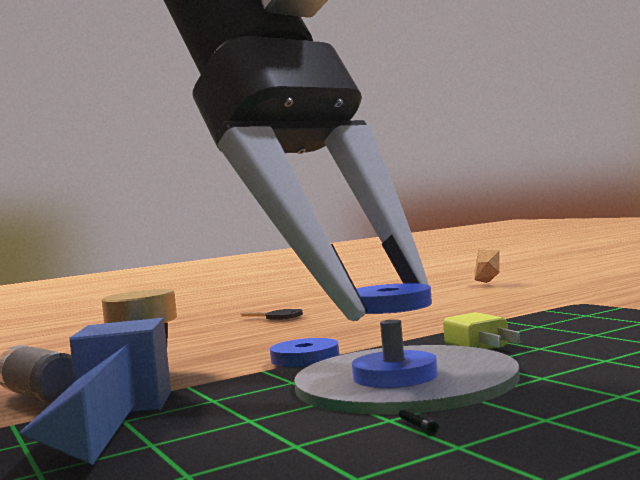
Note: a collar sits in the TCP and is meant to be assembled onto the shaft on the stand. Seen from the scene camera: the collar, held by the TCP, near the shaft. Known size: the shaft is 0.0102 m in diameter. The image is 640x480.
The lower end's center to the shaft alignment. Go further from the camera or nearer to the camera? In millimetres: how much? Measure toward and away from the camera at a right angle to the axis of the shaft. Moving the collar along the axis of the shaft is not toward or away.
Can't tell exactly from this view: probably between 6 mm nearer and 6 mm further. I'd look again from closer, or from another side.
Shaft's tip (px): (390, 321)
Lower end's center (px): (389, 306)
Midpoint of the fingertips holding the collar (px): (393, 308)
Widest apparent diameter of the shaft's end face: 21 px
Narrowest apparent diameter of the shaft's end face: 4 px
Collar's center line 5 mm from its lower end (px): (388, 296)
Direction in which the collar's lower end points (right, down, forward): [0.09, 0.99, 0.06]
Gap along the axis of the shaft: 7 mm
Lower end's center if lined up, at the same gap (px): (389, 306)
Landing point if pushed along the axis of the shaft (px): (390, 321)
